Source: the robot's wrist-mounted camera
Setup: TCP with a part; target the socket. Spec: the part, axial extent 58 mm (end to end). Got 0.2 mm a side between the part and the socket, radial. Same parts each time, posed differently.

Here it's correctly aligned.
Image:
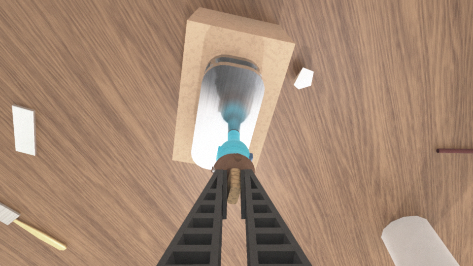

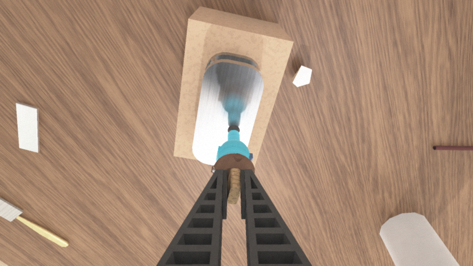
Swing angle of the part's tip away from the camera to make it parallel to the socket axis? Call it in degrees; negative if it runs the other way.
0

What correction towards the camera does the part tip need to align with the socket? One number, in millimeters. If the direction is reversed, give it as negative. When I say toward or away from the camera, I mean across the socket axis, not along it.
0.0
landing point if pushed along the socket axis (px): (233, 130)
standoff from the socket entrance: 6.1 mm

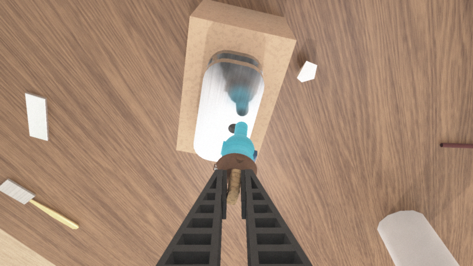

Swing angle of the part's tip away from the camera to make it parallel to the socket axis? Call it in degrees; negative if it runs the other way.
+6

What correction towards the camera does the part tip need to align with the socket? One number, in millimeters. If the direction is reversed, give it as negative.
-7.7
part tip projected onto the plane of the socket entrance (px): (241, 119)
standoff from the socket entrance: 8.0 mm

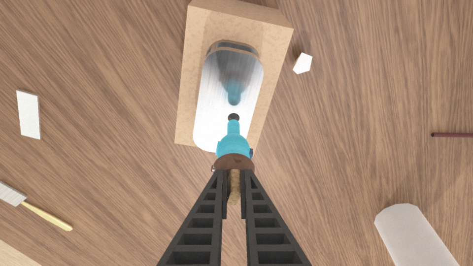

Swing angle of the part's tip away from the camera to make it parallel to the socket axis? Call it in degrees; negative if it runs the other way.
+8

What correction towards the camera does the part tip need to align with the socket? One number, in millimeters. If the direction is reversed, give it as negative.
-3.2
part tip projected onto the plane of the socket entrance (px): (233, 114)
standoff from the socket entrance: 13.0 mm

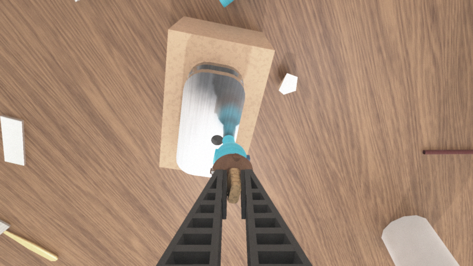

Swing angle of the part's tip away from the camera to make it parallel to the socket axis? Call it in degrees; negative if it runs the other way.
-4

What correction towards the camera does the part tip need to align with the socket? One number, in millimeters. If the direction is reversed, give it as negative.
-1.0
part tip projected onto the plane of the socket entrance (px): (228, 139)
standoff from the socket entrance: 1.2 mm

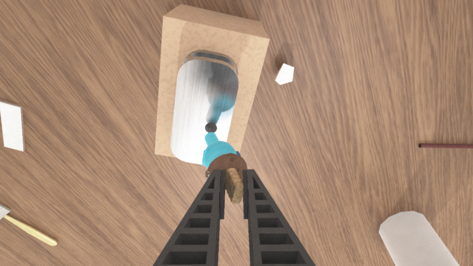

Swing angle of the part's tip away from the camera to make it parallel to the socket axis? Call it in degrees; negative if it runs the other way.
-4

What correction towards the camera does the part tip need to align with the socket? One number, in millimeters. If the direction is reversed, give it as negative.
+1.8
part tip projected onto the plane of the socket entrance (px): (211, 130)
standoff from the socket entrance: 9.2 mm

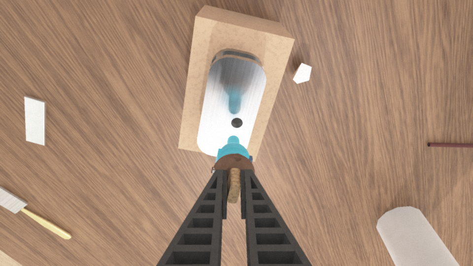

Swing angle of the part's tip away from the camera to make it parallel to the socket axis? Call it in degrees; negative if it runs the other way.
-5

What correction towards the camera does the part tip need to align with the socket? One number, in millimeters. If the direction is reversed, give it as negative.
+4.0
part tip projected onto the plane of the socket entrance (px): (233, 127)
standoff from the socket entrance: 17.4 mm

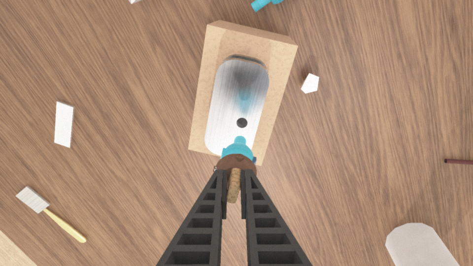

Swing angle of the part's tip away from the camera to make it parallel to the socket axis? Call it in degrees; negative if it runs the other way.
0

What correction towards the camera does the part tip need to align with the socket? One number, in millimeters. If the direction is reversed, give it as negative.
+1.5
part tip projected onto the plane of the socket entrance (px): (242, 124)
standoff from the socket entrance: 27.5 mm
